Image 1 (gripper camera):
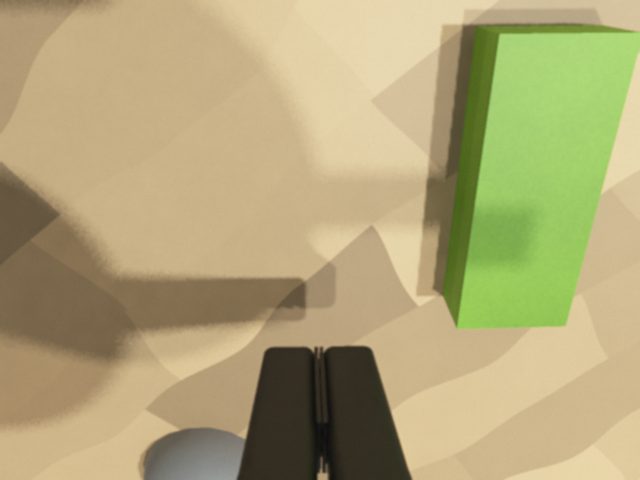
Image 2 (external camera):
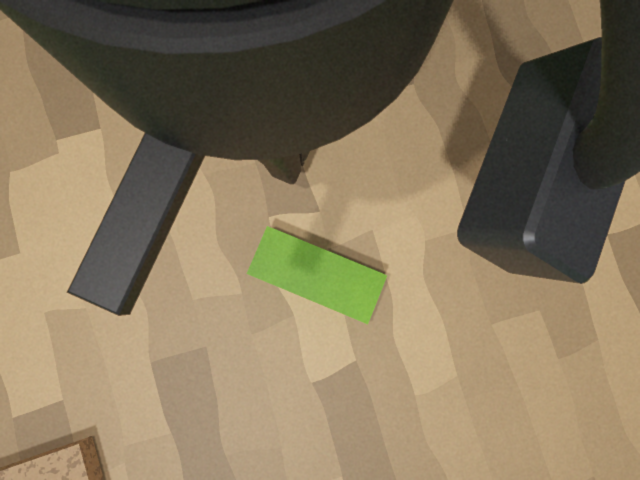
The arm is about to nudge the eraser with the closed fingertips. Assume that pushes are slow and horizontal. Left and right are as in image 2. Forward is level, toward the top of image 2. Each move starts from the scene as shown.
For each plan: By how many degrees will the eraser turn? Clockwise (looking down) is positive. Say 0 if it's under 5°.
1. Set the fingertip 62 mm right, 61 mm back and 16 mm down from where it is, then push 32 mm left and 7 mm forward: 0
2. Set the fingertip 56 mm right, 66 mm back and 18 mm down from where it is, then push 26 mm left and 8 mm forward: 0
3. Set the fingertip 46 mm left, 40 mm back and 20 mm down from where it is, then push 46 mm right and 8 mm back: 0
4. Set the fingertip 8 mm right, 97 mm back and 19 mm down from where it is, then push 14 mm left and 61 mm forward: 35
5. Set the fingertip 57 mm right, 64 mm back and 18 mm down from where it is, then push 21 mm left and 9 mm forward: 0
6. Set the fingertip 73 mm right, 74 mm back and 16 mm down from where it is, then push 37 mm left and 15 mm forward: 0
